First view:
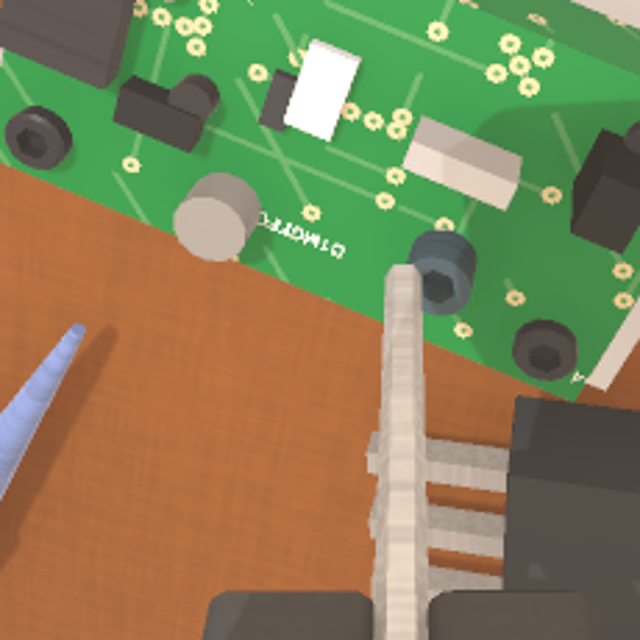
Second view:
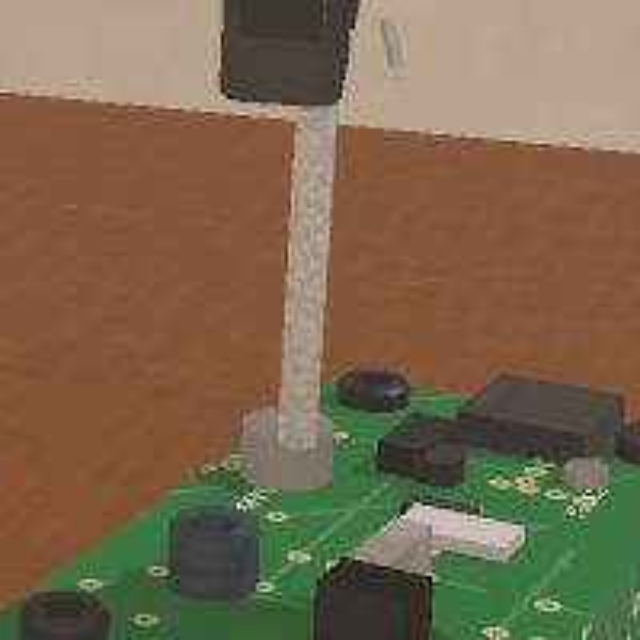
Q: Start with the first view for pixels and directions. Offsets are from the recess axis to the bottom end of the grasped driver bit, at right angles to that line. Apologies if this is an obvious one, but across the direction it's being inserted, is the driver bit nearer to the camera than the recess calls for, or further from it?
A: nearer
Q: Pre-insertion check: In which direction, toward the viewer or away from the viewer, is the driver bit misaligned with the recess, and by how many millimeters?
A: Toward the viewer, 5.0 mm
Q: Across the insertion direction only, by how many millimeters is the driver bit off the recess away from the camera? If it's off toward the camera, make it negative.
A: -5.0 mm
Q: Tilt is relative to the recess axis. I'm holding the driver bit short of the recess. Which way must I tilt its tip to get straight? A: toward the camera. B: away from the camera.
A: A
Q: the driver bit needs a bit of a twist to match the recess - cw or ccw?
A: cw
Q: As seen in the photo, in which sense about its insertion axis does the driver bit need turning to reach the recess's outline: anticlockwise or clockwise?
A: clockwise
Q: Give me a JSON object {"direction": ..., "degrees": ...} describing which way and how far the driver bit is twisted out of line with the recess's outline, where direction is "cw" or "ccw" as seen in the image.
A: {"direction": "ccw", "degrees": 20}
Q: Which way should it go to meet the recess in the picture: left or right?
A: Right
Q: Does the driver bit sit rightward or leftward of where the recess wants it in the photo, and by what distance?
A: Leftward, 3.1 mm
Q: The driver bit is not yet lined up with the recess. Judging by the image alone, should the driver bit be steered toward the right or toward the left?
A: Toward the right
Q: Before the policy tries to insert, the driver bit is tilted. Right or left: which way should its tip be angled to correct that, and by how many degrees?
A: Right, 10 degrees
